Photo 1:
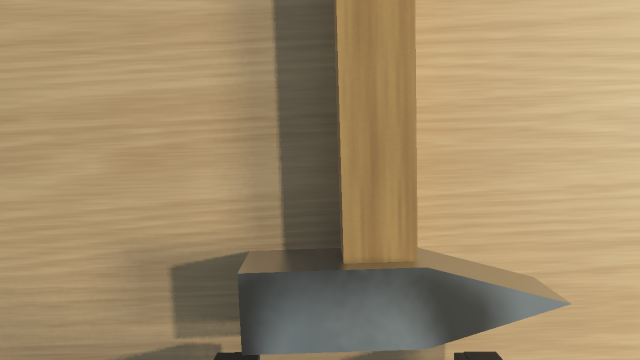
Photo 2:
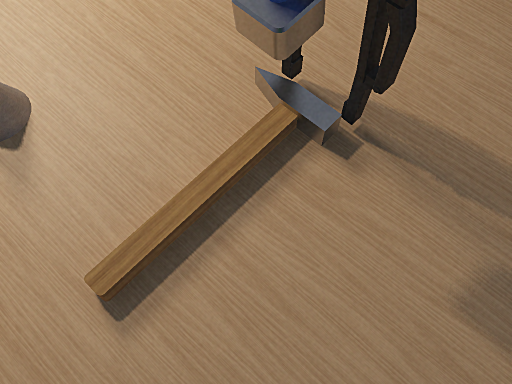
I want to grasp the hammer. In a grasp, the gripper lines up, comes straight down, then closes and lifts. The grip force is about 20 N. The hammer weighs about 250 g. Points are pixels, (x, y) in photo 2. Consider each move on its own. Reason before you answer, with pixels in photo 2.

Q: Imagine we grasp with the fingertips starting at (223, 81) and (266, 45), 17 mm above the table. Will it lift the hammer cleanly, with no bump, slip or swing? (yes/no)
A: Way in: clear.
Between the pads: nothing. They close 5 mm to the side of it.
Answer: no

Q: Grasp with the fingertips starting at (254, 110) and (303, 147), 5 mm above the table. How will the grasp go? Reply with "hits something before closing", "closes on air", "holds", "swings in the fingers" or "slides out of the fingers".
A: Way in: clear.
The fingers overlap it by 11 mm from their tips.
Width at the pads: 18 mm
Once gripped, the pads press on it head-on.
Weight: about 250 g
Center of mass: (287, 118), 9 mm horizontally from the middle of where it's gripped
The pads can hold that.
Answer: holds

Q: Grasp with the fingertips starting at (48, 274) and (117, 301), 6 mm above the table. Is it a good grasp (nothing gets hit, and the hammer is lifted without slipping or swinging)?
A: Way in: clear.
The fingers overlap it by 9 mm from their tips.
They meet a corner or a slope.
That's too steep for friction to hold.
Answer: No
